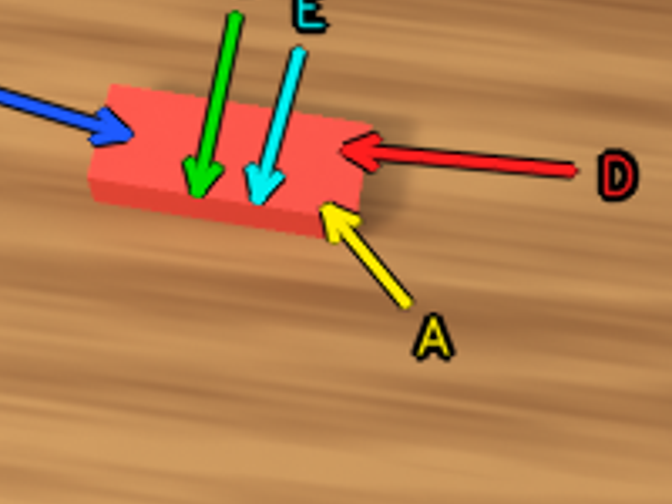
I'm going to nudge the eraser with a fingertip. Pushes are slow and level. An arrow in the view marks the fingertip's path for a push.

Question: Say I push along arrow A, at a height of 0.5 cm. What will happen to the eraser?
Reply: It slides, and turns counterclockwise by about 10° (seen from above).
